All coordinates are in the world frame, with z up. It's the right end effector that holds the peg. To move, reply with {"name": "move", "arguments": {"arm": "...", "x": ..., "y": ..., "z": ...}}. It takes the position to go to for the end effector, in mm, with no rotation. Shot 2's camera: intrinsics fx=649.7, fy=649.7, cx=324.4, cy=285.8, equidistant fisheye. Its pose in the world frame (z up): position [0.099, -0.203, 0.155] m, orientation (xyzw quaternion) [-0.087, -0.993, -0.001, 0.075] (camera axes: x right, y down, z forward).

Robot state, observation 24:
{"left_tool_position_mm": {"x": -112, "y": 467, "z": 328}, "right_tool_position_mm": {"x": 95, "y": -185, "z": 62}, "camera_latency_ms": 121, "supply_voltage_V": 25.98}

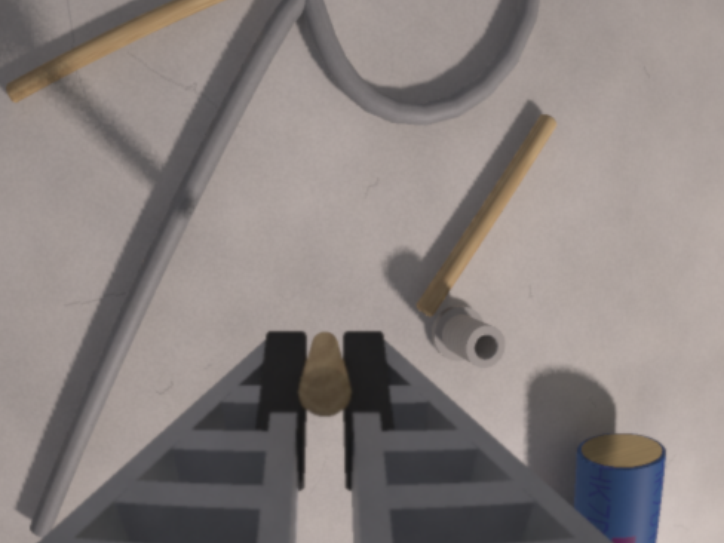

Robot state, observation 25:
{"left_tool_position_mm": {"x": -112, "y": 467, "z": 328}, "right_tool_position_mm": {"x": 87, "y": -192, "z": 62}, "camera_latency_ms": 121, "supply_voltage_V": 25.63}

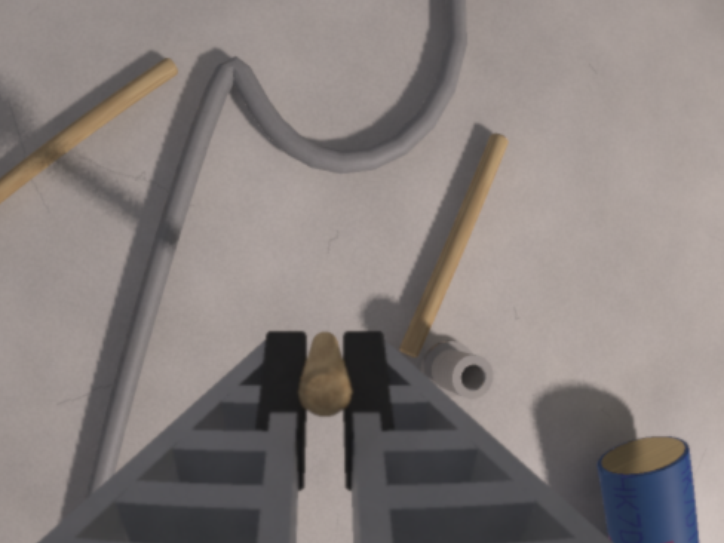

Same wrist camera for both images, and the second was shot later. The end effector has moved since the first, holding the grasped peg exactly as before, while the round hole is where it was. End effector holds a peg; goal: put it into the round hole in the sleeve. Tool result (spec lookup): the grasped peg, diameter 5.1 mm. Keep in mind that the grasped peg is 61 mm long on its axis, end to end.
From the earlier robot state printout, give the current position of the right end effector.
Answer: {"x": 87, "y": -192, "z": 62}
